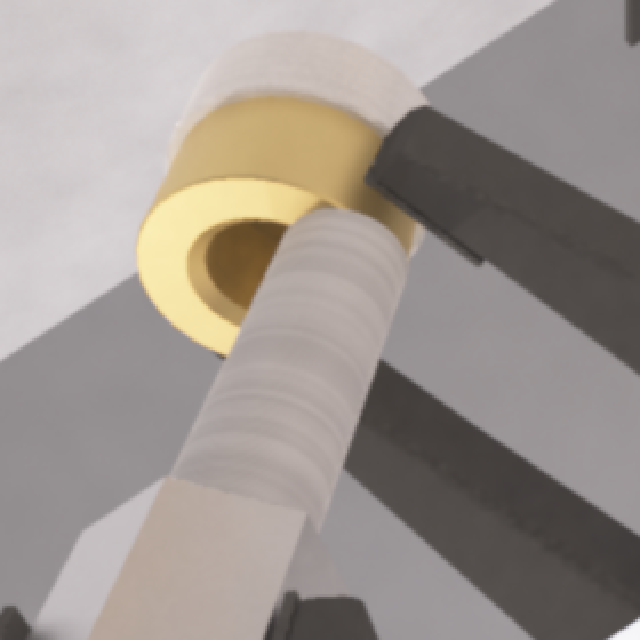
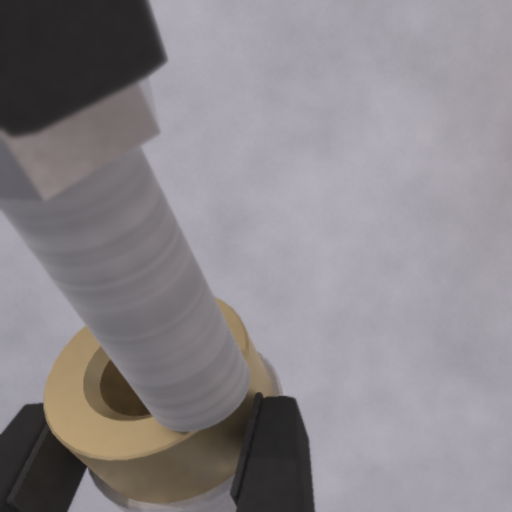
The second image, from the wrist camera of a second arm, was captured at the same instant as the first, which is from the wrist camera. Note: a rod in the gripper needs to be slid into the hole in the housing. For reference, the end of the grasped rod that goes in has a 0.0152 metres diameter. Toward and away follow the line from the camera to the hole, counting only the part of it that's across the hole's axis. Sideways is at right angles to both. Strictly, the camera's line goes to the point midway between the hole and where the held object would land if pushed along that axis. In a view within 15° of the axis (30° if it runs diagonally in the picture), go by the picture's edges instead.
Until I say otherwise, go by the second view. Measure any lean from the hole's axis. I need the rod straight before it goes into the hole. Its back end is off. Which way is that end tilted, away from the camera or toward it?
Away from the camera.
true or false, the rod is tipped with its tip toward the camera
true
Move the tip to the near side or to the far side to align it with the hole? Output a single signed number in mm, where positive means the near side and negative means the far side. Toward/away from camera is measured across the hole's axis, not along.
-10.0
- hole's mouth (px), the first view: (268, 279)
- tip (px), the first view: (345, 259)
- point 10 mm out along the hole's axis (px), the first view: (249, 333)
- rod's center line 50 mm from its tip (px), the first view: (212, 585)
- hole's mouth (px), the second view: (147, 365)
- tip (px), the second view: (200, 387)
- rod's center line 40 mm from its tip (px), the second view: (79, 187)
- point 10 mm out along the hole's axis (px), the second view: (121, 329)
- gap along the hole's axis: 0.6 mm
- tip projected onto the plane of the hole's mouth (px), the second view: (201, 389)
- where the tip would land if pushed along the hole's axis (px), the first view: (346, 256)
